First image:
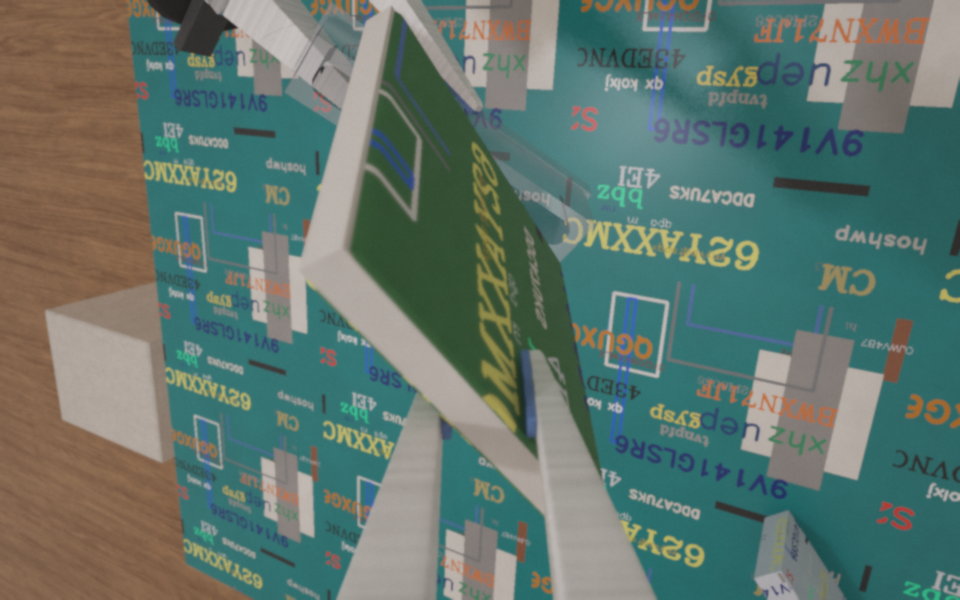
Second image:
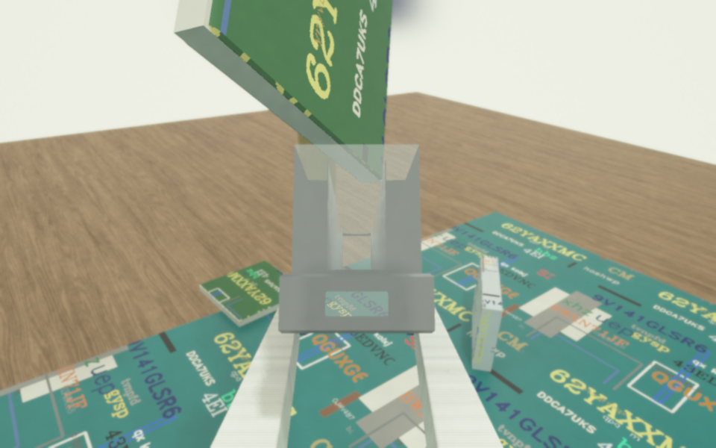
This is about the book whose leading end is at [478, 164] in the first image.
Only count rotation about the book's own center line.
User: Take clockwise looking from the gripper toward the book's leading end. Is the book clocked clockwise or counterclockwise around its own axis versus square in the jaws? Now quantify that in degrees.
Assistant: 28° counterclockwise
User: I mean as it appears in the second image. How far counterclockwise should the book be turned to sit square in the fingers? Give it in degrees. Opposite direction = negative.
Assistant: 28
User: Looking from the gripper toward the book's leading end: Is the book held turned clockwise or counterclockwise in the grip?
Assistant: Counterclockwise
